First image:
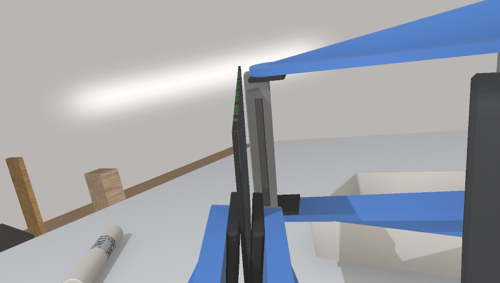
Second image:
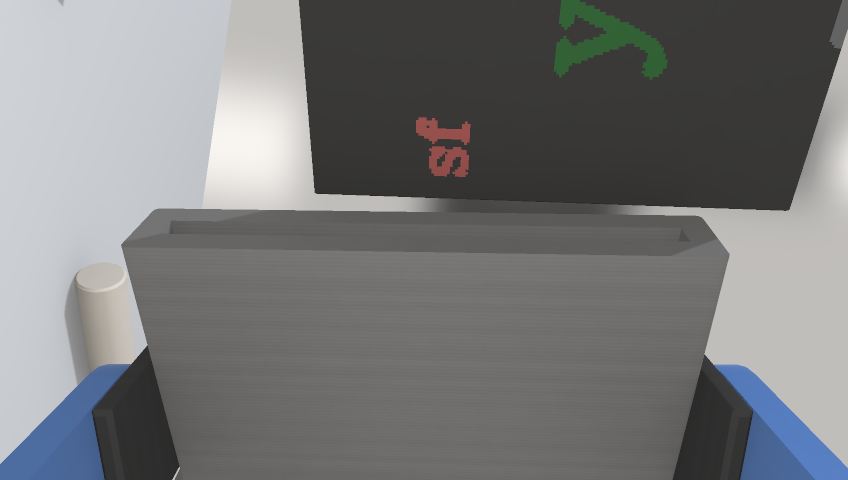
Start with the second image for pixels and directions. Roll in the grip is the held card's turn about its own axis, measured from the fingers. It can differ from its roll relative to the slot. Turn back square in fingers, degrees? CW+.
+5°
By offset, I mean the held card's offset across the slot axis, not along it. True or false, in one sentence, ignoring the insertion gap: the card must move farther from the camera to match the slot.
False, it must not move farther from the camera.
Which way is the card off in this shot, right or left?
It's off to the right.
